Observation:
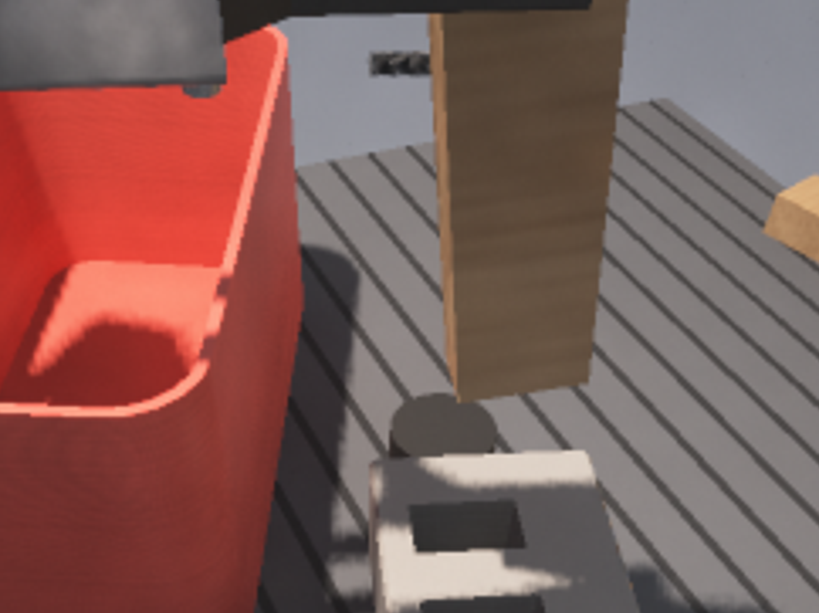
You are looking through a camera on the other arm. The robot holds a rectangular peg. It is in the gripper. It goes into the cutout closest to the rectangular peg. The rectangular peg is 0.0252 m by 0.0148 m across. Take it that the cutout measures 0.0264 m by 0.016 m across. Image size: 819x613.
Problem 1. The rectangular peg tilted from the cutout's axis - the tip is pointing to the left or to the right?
Right
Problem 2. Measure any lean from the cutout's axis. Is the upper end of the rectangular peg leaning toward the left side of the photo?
Yes
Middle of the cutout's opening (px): (466, 526)
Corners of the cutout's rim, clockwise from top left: (407, 504), (514, 499), (526, 548), (415, 554)
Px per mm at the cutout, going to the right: 4.2
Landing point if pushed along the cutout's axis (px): (488, 532)
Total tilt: 7 degrees
